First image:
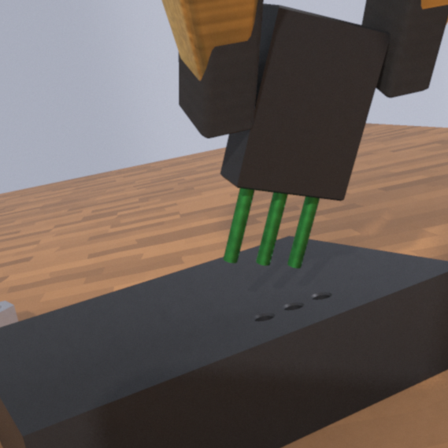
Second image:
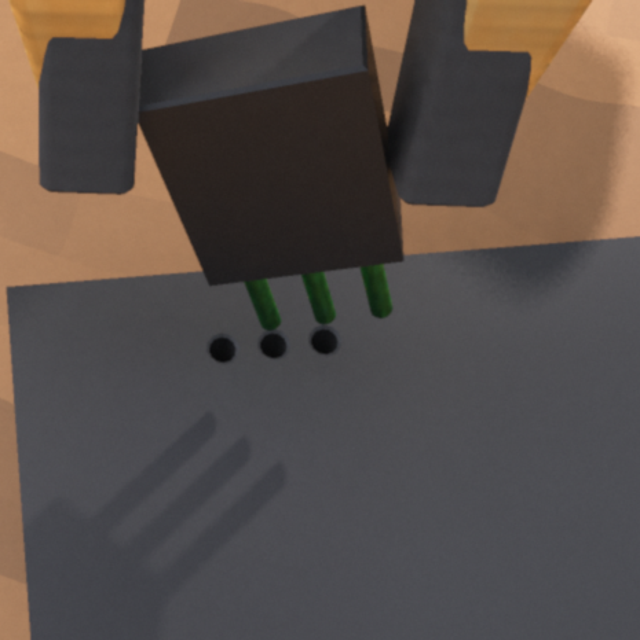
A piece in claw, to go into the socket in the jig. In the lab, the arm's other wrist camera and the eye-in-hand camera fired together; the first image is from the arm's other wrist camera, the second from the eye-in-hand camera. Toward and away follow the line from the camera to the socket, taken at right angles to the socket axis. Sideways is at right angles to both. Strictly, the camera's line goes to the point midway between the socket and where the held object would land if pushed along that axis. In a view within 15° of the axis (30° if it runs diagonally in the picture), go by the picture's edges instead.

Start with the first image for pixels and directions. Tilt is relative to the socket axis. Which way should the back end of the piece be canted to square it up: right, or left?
It should be canted left.
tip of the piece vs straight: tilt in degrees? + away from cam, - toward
+5°
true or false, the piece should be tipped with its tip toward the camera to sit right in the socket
true
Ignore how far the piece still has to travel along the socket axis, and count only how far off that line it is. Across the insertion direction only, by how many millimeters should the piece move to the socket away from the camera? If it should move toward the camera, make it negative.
+1.9 mm
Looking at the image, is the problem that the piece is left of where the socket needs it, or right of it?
It's left of it.
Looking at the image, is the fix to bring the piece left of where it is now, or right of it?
The fix is to bring it right.
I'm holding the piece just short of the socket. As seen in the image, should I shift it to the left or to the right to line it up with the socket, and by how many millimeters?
To the right, 3.1 mm
